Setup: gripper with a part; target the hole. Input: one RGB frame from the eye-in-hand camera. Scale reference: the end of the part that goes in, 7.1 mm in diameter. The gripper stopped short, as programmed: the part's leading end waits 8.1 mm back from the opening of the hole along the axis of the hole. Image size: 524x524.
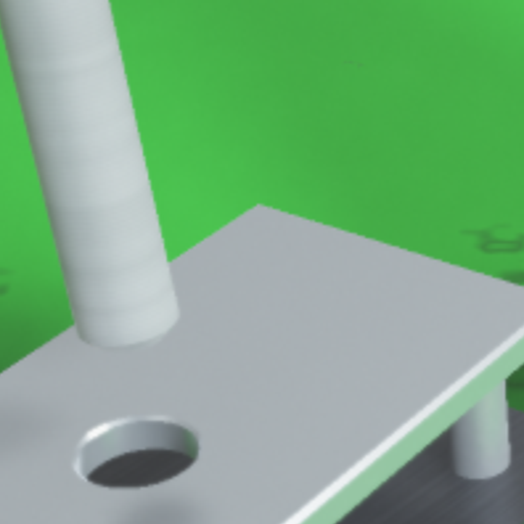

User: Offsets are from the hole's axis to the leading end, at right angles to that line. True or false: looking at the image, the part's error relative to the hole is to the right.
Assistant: True
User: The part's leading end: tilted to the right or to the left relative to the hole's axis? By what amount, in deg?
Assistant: right, 3°
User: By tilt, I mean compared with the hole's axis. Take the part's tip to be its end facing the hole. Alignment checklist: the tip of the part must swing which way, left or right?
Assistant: left
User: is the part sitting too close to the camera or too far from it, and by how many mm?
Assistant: too far from the camera, 2.5 mm
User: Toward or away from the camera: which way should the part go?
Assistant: Toward the camera
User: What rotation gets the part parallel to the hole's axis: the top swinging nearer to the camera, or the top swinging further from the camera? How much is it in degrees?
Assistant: nearer, 6°
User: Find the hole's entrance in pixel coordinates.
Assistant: (137, 451)
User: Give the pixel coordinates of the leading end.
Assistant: (131, 336)
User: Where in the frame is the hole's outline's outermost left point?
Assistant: (76, 461)
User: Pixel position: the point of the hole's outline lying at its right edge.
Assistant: (198, 440)
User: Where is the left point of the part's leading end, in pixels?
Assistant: (97, 343)
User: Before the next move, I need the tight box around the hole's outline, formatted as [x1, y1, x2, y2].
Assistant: [76, 417, 198, 486]
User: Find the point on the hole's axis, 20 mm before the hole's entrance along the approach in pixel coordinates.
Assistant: (96, 208)
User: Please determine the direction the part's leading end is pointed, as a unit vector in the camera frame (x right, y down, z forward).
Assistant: [0.06, 0.88, 0.48]
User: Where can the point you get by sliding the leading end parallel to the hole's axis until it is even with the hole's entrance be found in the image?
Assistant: (147, 429)
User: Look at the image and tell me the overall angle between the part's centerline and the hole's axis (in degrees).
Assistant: 7°
